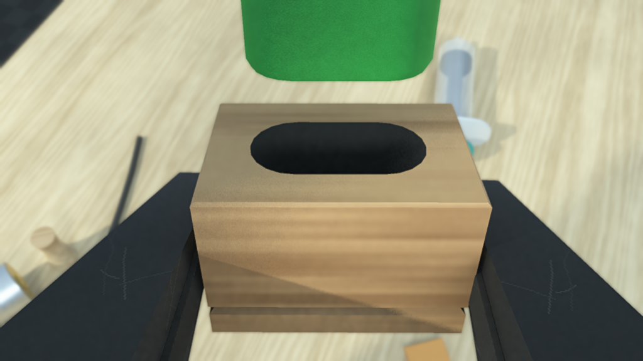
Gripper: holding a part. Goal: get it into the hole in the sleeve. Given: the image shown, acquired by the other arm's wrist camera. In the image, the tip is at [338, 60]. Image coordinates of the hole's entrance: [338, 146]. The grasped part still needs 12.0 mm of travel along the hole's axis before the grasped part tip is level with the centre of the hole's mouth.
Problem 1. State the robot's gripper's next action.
It's lined up and straight, so slide it straight in.
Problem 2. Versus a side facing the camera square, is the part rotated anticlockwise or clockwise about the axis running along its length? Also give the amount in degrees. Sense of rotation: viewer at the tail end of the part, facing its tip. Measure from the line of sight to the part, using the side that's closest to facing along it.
anticlockwise, 2 deg
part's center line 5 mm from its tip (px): [339, 18]
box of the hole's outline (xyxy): [250, 122, 426, 174]
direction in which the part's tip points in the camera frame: [0.00, 0.80, 0.60]
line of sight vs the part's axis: 65 deg
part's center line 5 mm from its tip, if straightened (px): [339, 18]
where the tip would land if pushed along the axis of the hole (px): [336, 147]
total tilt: 0 deg
